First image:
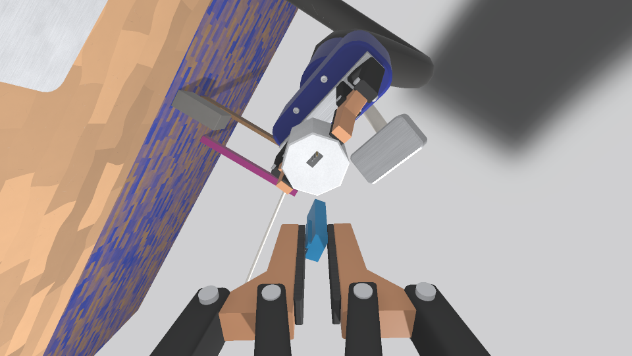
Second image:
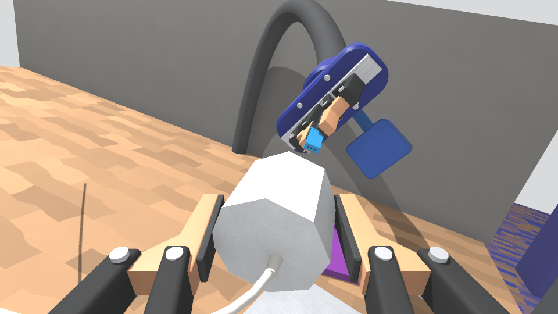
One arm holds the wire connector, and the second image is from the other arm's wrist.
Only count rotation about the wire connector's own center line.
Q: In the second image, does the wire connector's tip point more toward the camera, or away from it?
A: Toward

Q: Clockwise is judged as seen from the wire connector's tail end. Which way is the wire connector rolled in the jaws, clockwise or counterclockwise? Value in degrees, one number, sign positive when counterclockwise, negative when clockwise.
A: -22

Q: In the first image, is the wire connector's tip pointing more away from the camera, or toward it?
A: Away
